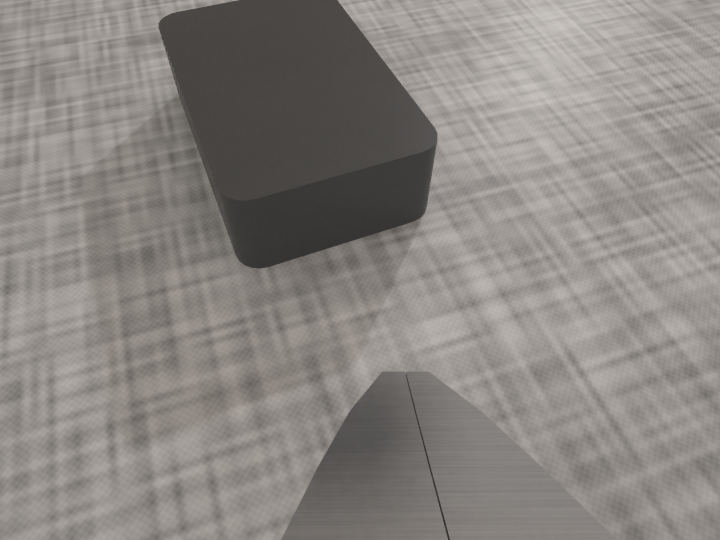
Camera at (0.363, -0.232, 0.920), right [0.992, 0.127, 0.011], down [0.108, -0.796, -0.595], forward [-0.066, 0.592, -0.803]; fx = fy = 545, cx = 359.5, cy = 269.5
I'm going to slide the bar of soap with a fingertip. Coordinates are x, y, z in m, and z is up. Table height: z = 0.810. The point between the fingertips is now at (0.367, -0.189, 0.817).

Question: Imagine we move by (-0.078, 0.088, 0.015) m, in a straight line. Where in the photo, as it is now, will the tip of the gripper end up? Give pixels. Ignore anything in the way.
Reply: (155, 55)

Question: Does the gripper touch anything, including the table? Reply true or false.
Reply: true

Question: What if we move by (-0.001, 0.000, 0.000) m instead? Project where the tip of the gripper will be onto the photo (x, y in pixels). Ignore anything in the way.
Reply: (397, 408)

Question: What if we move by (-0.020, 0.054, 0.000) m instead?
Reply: (342, 201)

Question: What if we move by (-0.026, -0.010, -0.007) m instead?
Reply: (265, 452)
